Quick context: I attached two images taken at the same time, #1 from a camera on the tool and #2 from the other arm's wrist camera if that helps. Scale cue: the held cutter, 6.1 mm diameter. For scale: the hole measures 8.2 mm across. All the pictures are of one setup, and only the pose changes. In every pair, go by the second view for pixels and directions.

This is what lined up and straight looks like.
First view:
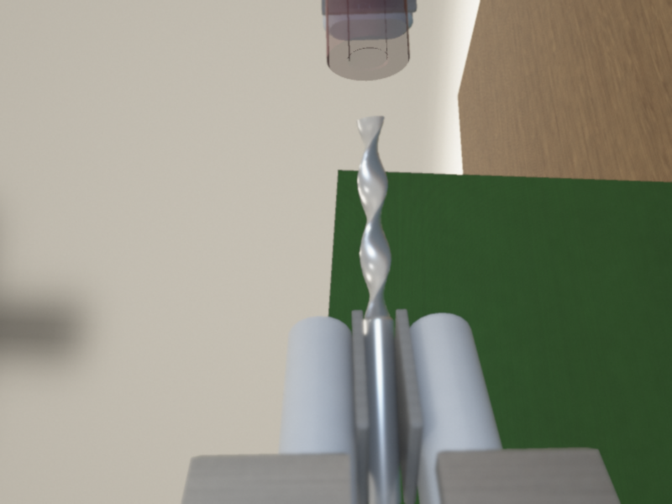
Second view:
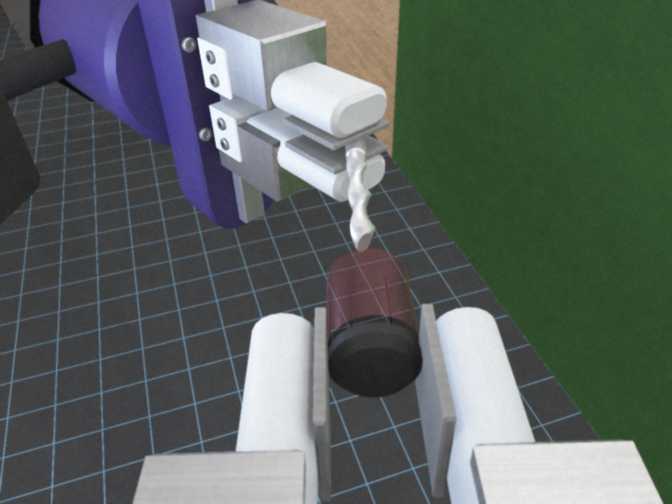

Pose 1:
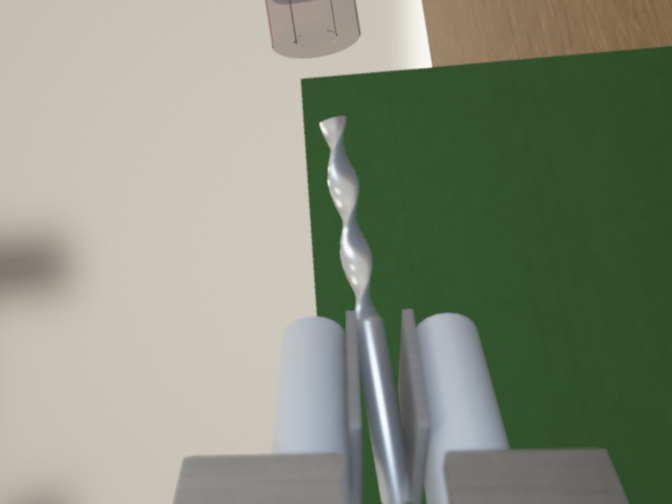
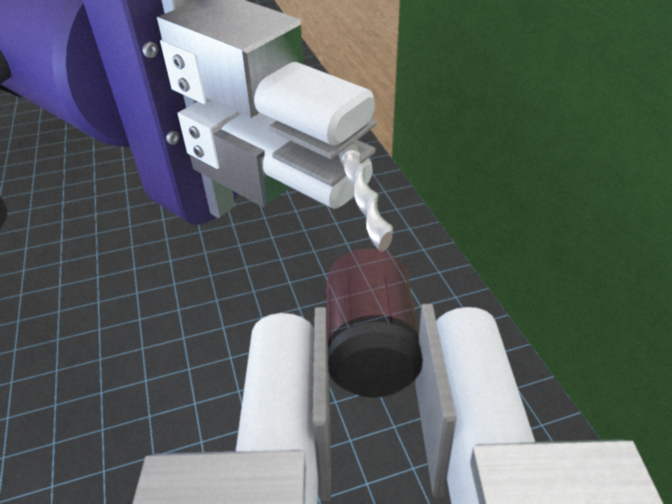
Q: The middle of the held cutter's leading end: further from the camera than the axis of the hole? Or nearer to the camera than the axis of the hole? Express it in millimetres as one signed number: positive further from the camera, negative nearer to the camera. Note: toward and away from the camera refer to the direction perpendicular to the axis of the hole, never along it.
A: 1.4
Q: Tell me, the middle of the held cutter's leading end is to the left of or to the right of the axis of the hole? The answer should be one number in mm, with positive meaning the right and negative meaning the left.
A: 5.0
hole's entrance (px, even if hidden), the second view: (367, 280)
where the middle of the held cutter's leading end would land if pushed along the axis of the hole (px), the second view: (391, 282)
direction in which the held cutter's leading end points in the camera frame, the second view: [0.17, 0.60, -0.78]

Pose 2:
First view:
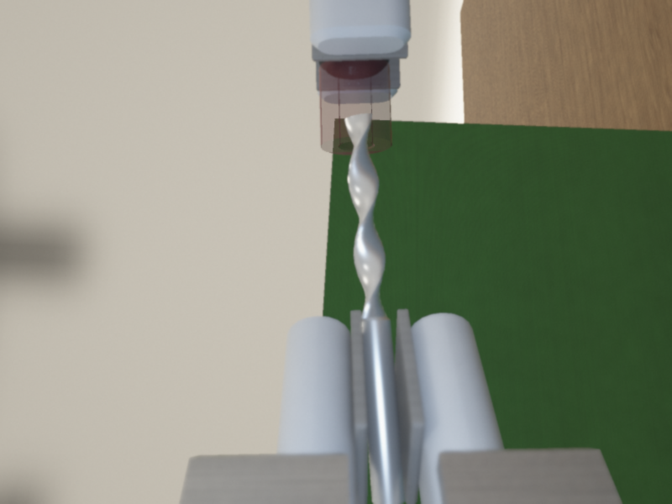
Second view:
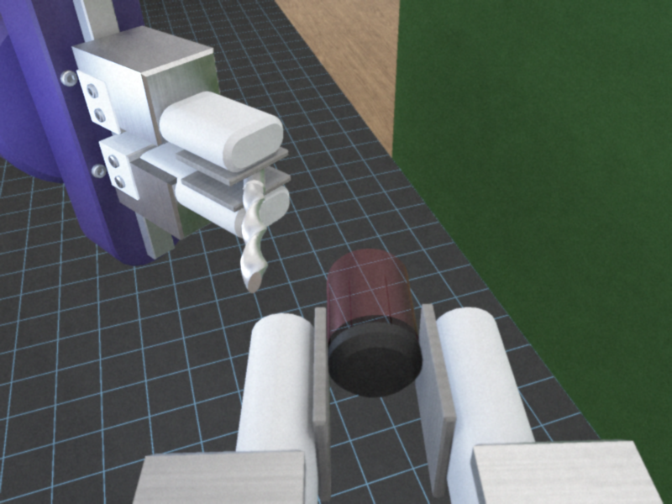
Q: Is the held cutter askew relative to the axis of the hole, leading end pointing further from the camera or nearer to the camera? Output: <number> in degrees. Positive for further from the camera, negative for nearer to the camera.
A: -3.1
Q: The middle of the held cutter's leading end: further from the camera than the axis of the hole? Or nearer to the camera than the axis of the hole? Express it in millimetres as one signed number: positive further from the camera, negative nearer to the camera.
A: 1.9
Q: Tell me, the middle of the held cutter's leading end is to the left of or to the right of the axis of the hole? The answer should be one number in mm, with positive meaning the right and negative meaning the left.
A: -24.5
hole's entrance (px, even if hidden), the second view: (367, 280)
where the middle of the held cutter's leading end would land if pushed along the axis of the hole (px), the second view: (254, 284)
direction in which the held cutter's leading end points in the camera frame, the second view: [0.12, 0.57, -0.81]

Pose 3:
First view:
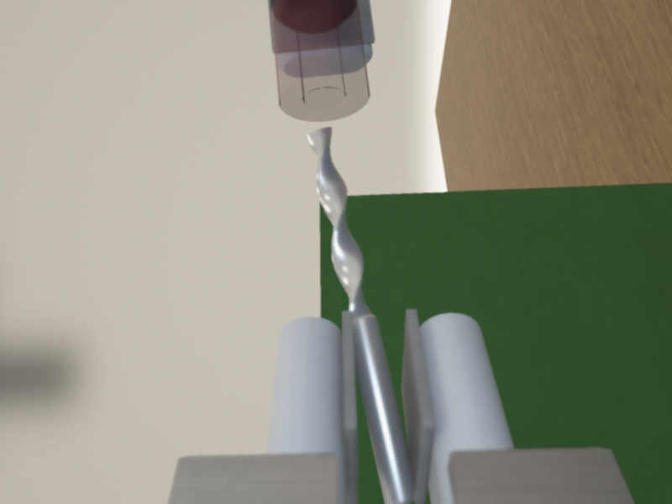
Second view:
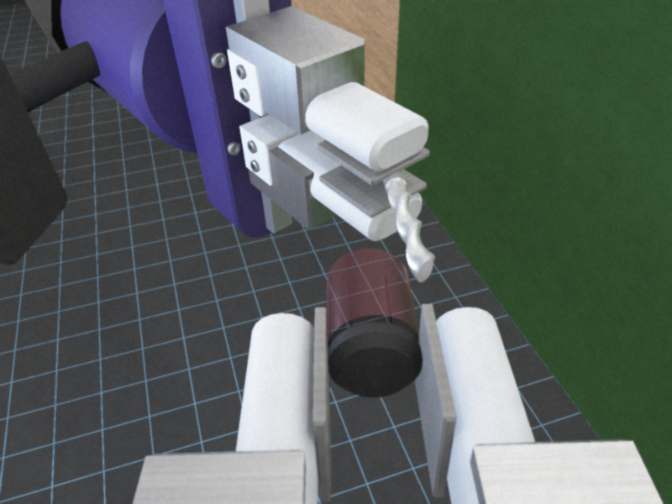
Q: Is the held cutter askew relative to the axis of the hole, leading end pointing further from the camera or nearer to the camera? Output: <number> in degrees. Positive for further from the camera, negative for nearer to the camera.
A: -5.6
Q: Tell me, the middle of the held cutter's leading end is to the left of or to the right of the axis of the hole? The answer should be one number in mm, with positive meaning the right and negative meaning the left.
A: 12.5
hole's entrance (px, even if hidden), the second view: (367, 280)
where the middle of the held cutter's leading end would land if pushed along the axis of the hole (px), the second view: (425, 272)
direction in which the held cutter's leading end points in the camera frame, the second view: [0.06, 0.53, -0.85]

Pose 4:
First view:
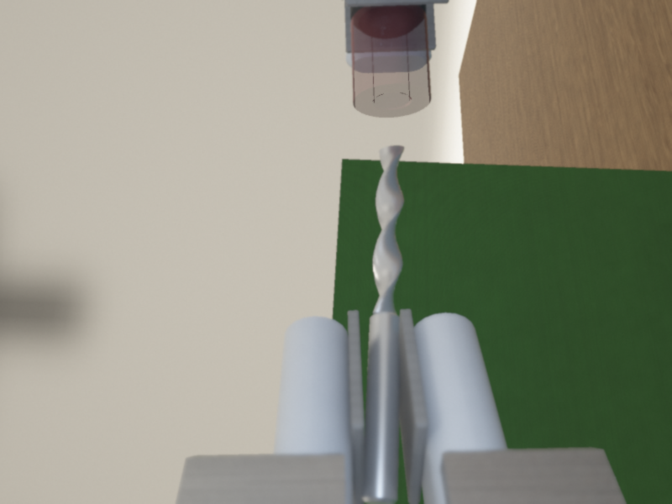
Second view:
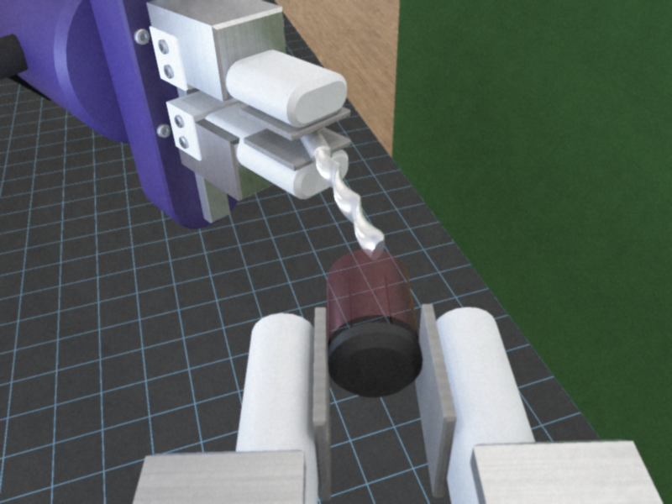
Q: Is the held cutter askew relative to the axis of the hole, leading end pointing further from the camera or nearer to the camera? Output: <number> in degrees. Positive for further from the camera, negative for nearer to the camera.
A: 7.0
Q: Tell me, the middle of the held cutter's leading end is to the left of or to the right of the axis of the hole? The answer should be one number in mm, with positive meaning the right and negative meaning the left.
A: 3.1
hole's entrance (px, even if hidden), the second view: (367, 280)
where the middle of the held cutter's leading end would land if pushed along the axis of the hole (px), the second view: (381, 279)
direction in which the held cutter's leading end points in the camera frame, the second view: [0.33, 0.64, -0.69]

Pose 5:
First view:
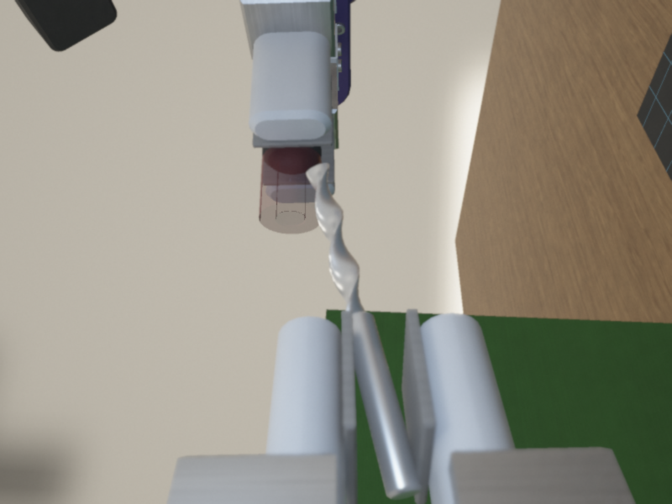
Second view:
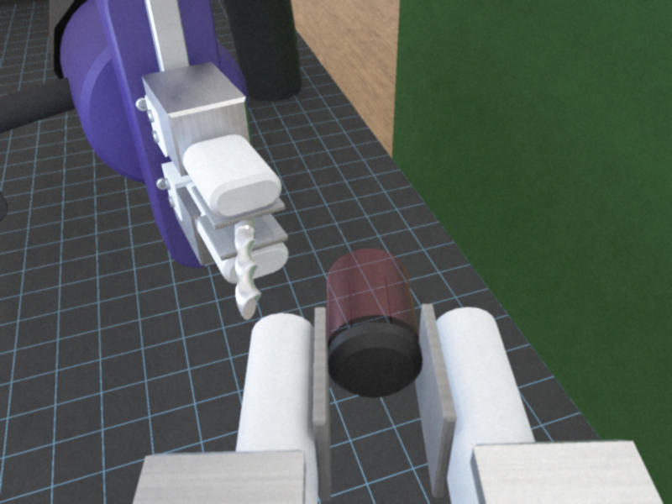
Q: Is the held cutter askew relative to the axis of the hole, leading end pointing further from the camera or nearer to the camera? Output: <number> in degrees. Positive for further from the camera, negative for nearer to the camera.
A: -12.3
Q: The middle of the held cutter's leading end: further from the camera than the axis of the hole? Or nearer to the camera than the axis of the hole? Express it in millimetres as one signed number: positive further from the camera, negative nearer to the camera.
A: 11.4
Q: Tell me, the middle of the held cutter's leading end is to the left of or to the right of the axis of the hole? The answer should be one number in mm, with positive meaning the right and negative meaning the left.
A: -26.0
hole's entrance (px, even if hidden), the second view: (367, 280)
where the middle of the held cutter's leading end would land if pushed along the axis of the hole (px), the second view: (248, 314)
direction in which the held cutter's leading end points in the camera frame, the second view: [0.16, 0.43, -0.89]
